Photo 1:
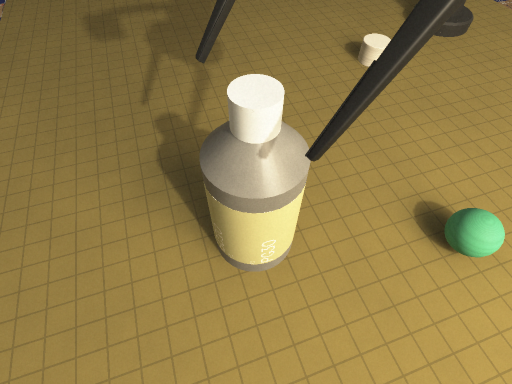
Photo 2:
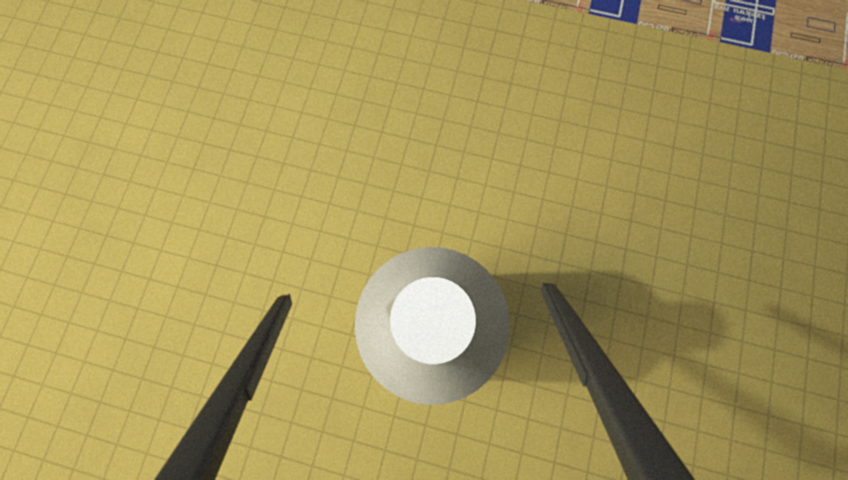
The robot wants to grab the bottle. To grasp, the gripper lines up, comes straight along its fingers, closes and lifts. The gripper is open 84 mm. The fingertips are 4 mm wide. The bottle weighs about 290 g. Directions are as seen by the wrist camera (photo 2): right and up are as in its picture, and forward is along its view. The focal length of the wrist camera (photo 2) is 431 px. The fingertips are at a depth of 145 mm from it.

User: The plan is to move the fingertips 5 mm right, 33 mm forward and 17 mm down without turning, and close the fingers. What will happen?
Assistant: It's held firmly, and lifts cleanly.

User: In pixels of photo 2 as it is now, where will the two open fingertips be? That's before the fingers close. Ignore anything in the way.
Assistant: [326, 328] and [531, 319]
